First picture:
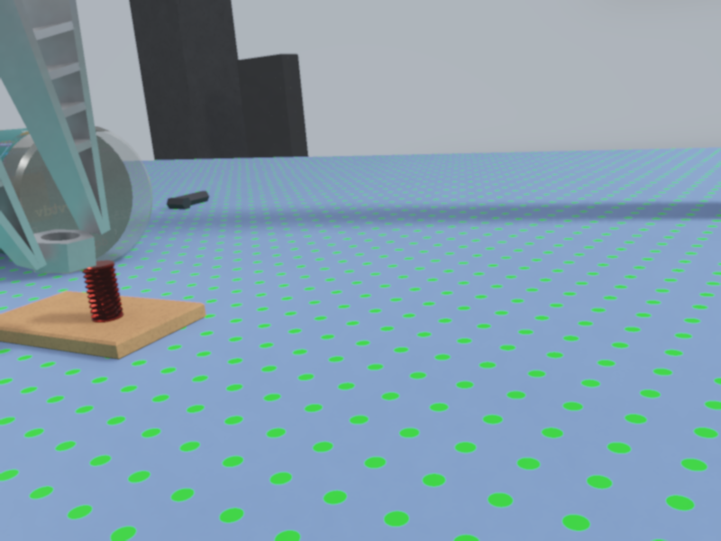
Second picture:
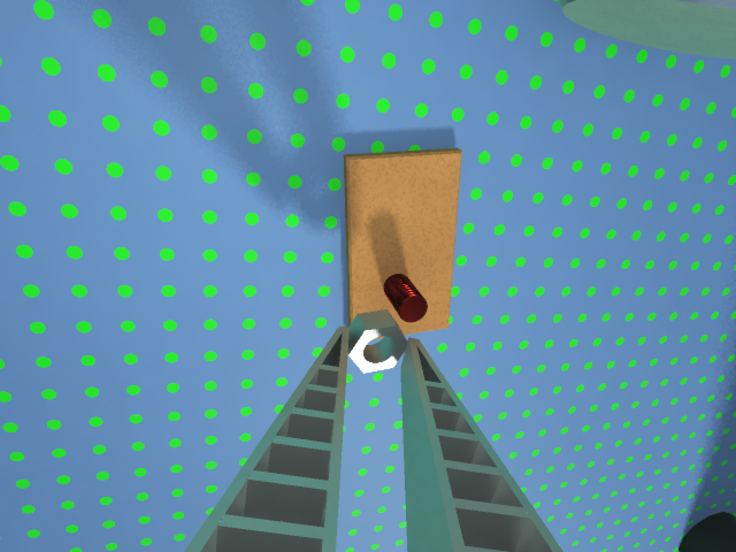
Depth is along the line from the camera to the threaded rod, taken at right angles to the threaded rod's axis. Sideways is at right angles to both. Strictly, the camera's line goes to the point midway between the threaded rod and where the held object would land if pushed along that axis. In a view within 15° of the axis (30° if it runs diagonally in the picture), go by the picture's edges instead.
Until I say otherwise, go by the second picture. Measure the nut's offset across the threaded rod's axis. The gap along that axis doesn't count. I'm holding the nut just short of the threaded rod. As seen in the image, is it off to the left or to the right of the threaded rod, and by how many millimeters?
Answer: To the left, 14.8 mm
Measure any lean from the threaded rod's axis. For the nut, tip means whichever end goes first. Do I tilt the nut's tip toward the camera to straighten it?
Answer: No.
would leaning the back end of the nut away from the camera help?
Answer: no
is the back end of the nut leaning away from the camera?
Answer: yes
